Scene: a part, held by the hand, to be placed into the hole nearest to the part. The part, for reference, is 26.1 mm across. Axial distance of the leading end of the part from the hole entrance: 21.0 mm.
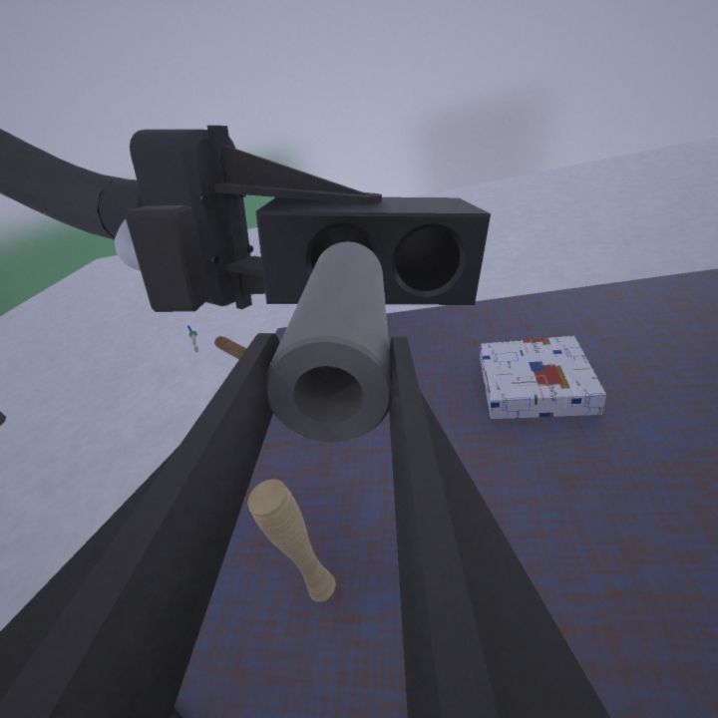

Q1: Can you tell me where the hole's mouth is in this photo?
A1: [342, 261]
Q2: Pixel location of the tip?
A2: [348, 276]
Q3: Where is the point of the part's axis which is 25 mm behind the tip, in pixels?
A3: [344, 300]
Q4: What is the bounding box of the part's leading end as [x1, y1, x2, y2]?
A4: [314, 242, 382, 308]
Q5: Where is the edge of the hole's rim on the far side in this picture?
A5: [341, 292]
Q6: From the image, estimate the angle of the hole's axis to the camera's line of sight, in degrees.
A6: 15.3
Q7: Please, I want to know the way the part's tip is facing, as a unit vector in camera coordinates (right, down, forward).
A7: [0.03, -0.50, 0.87]
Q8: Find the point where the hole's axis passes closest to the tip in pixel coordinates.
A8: [341, 276]
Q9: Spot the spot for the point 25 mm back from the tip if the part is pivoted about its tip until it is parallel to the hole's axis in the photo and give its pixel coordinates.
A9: [347, 300]
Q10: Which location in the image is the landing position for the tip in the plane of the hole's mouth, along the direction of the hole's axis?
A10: [348, 261]
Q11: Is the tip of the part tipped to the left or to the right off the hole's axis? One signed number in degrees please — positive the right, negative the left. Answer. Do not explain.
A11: 2.6
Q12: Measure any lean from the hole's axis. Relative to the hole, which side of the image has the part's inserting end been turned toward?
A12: Right
